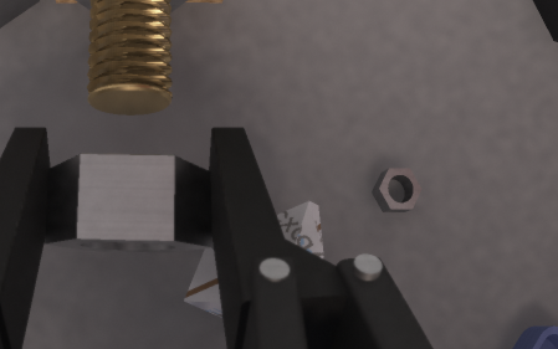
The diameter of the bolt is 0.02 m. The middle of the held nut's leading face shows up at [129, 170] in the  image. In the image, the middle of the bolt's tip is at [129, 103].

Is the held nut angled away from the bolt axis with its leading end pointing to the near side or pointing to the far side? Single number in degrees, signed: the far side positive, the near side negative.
0.0

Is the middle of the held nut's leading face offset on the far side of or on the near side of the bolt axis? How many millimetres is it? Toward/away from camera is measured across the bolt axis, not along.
Far side, 1 mm

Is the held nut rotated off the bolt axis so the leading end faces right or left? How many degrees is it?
Right, 1.0°
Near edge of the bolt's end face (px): [129, 89]
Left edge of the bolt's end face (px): [89, 103]
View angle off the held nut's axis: 78.0°
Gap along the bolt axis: 15 mm
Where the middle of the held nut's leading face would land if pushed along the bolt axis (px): [130, 105]
